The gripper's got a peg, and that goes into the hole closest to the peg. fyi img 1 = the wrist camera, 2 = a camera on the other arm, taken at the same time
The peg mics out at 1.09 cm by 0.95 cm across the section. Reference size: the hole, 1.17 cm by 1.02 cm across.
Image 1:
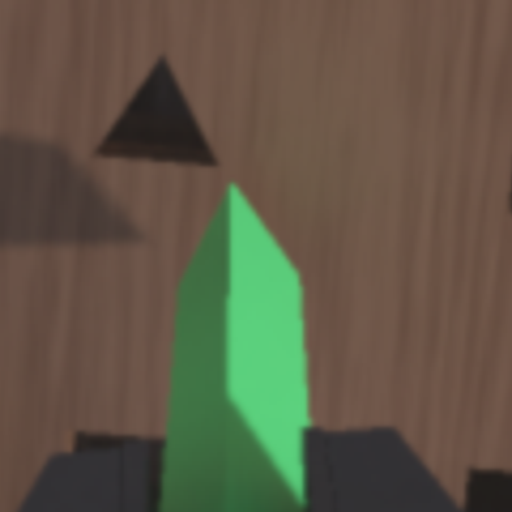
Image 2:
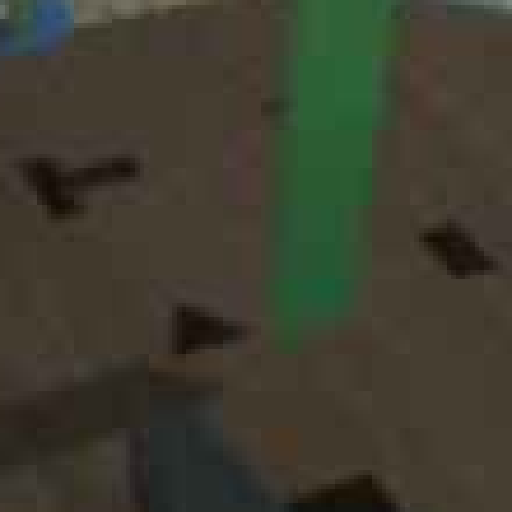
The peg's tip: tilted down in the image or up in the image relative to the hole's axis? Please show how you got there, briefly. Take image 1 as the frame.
Tip at [236, 247]
50 mm back along its center line: [233, 481]
If it were straight, that would be at [201, 426]
The difference has a component of 56.5 px down in the image
At about 13.58 px/mm, that's 56.5 / 13.58 = 4.2 mm
Its rear end leans asin(4.2 / 50) = 5° that way, so its tip points up in the image
Answer: Up

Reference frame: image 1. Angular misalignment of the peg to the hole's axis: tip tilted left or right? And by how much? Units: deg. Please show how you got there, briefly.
Tip at [236, 247]
50 mm back along its center line: [233, 481]
If it were straight, that would be at [201, 426]
The difference has a component of 29.8 px right
At about 14.44 px/mm, that's 29.8 / 14.44 = 2.1 mm
Its rear end leans asin(2.1 / 50) = 2° that way, so its tip points left
Answer: Left, 2°

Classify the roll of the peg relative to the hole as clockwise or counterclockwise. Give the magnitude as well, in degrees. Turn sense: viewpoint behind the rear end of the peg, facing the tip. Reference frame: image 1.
Counterclockwise, 8°

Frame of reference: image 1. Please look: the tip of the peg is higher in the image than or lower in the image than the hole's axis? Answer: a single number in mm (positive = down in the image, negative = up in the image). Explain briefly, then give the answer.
Tip at [236, 247], hole at [158, 125]
Gap along the axis ≈ 7.0 mm
Pushed straight in, it lands at [240, 229]
Its miss has a component of 104.8 px down in the image
Scale that way ≈ 10.58 px/mm
Offset = 104.8 / 10.58 = 9.9 mm
Answer: +9.9
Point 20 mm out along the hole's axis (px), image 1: [138, 172]
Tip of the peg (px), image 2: [294, 308]
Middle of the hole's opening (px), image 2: [198, 330]
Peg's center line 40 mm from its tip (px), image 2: [328, 7]
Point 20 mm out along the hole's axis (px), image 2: [193, 192]
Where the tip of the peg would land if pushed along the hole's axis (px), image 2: [294, 355]
